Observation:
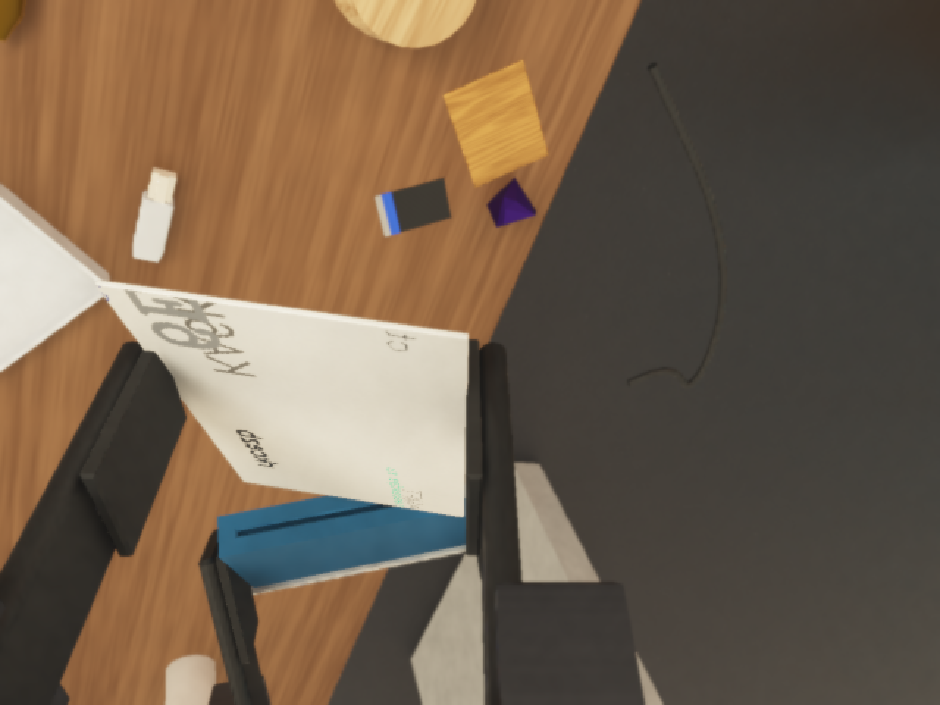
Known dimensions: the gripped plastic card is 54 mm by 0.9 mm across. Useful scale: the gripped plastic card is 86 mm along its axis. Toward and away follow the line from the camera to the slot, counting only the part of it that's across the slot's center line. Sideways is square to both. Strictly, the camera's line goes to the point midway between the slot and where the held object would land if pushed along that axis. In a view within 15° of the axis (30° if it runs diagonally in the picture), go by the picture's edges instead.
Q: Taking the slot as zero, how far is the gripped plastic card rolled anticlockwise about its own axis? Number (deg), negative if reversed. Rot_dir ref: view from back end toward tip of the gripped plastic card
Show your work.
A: Across its tip, its midline runs from (250, 481) to (458, 514)
Matched to the slot, that would run from (245, 518) to (457, 477)
So it's rolled about 21° clockwise
So: -21
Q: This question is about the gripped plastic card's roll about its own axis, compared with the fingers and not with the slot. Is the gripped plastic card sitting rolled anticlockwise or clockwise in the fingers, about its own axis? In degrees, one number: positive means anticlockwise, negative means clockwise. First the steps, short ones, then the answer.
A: Across its tip, its midline runs from (250, 481) to (458, 514)
Square in the fingers, that would run from (246, 497) to (459, 497)
So it's rolled about 9° clockwise
So: -9
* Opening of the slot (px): (347, 511)
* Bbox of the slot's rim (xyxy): [241, 489, 451, 534]
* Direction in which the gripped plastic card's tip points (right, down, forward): [-0.01, 0.48, 0.88]
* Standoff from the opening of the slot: 7.5 mm
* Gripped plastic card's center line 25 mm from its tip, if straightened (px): (338, 461)
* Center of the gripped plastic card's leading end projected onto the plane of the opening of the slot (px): (356, 506)
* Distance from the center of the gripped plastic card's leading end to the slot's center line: 2.5 mm
